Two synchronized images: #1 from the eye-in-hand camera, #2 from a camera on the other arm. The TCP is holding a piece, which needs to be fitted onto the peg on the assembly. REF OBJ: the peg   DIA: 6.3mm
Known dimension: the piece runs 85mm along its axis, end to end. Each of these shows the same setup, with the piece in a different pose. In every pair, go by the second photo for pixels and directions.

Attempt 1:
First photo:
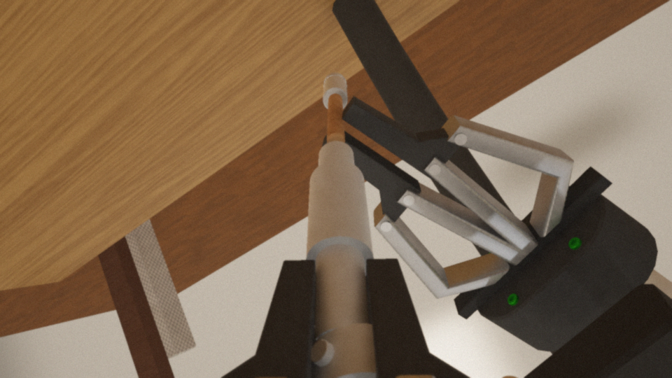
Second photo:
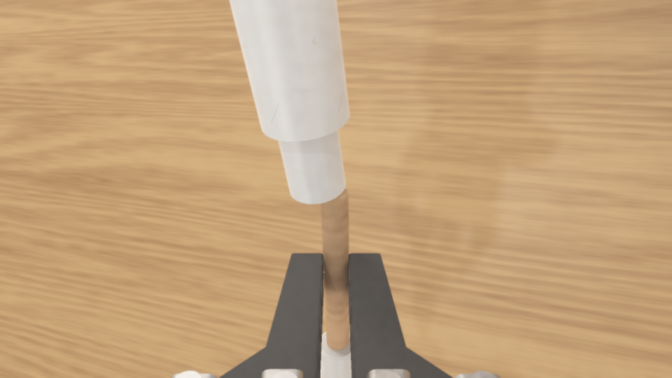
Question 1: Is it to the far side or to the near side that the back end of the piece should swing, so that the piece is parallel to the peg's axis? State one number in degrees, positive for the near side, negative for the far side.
-5
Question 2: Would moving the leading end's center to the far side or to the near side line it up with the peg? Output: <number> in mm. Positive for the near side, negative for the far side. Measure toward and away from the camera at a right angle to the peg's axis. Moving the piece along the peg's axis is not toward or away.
-2
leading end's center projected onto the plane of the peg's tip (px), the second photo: (318, 197)
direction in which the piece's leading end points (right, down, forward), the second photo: [0.12, 0.81, 0.57]

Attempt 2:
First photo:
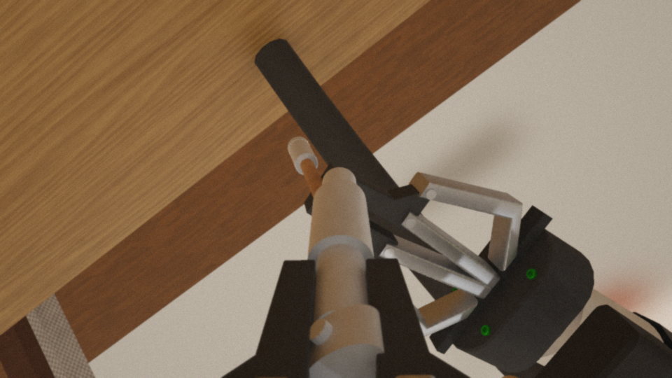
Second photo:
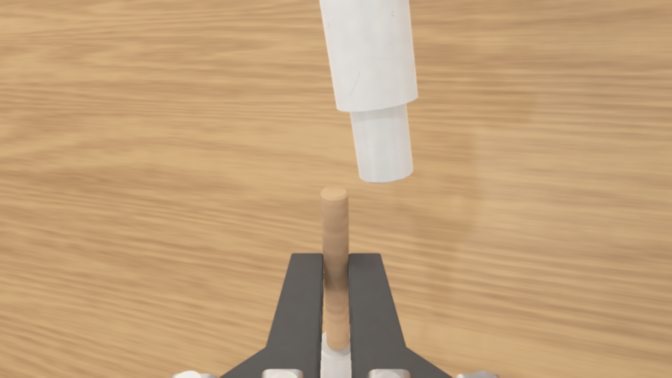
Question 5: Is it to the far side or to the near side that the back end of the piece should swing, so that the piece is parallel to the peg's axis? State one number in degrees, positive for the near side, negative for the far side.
9
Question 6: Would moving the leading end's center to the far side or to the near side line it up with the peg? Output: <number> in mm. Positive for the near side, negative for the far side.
4
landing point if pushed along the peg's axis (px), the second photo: (385, 182)
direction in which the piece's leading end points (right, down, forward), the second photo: [0.16, 0.92, 0.34]

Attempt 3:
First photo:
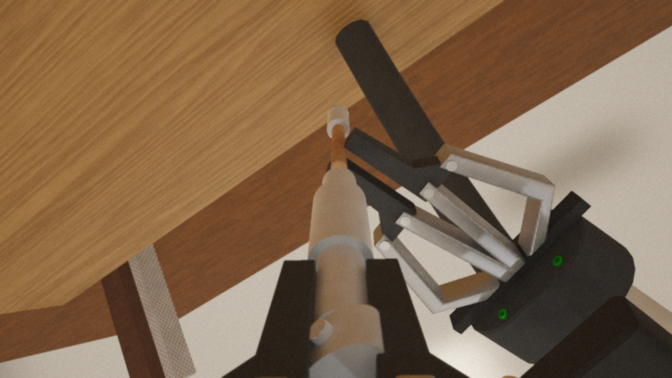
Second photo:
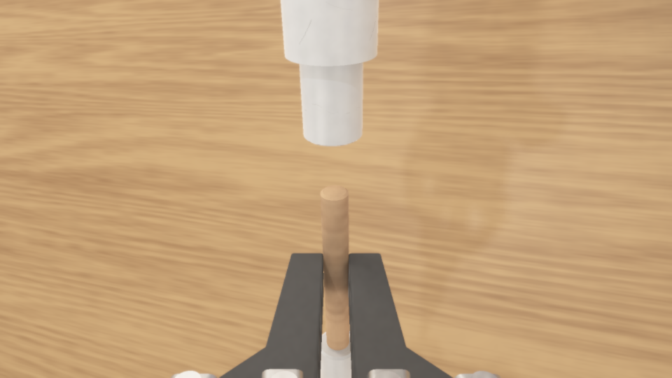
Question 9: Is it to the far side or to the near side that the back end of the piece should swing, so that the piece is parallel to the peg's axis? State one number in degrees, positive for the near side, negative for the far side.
0
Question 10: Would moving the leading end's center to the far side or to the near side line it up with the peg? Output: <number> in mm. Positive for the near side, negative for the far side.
0
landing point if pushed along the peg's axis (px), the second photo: (334, 191)
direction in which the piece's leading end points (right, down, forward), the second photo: [0.02, 0.86, 0.50]
